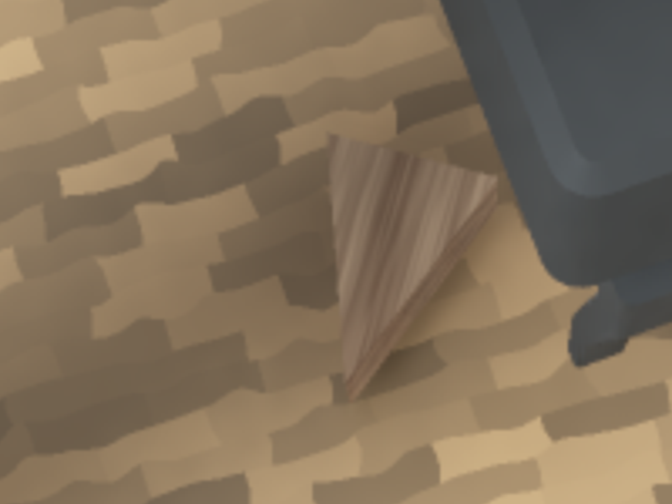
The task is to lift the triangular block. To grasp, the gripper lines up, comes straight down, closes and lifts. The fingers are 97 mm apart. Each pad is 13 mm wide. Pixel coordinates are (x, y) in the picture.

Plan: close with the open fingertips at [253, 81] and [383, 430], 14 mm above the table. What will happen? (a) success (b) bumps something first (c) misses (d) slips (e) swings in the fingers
a
